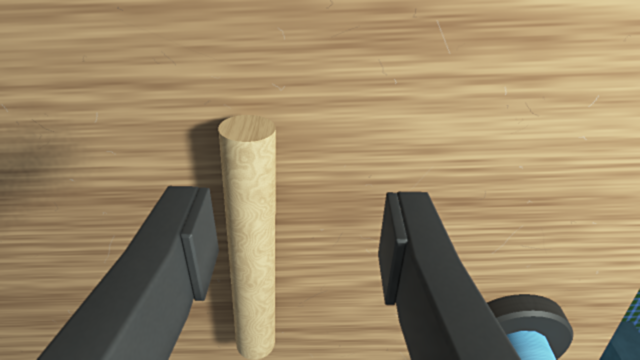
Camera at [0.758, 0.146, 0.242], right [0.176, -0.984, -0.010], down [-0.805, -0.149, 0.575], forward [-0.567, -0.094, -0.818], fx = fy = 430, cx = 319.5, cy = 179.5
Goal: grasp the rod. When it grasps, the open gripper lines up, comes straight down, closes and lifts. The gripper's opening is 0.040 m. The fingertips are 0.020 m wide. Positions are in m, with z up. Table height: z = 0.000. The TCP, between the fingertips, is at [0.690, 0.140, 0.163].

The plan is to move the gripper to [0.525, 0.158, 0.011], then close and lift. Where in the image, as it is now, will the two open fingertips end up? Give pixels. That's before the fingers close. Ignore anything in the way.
[225, 250] and [279, 251]

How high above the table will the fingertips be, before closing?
0.011 m

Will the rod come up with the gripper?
Yes.

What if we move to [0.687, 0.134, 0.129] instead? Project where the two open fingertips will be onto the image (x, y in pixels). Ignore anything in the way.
[258, 158] and [387, 161]

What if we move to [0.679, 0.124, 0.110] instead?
[289, 153] and [400, 156]

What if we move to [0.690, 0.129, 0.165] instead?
[260, 232] and [427, 236]

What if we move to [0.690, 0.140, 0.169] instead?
[209, 238] and [384, 242]

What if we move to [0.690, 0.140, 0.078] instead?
[259, 81] and [358, 84]

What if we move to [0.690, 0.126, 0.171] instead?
[272, 250] and [447, 254]
